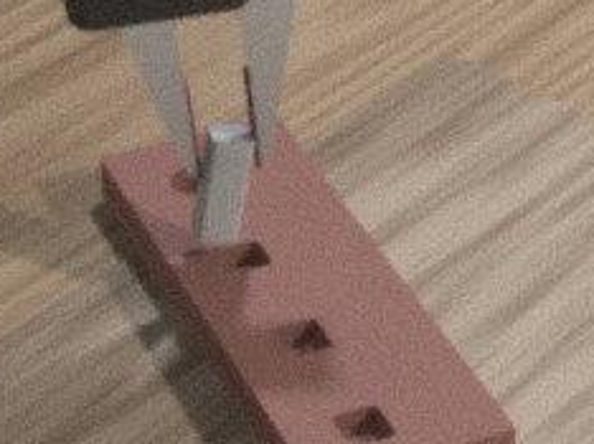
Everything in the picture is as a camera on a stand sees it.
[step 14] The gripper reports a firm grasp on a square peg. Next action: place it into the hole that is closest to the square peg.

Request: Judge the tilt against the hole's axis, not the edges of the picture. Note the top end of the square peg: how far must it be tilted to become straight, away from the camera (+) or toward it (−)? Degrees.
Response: -10.5°
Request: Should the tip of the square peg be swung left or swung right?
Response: It should be swung right.
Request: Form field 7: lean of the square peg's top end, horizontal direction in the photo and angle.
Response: Right, 9.1°
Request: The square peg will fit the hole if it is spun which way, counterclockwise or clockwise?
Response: counterclockwise
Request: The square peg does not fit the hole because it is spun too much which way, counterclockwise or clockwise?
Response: clockwise
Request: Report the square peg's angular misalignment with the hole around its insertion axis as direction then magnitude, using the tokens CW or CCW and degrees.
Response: CW 14.2
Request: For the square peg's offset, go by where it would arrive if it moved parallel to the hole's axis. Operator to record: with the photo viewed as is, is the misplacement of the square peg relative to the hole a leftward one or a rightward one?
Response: Leftward
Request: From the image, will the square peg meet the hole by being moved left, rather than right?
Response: No
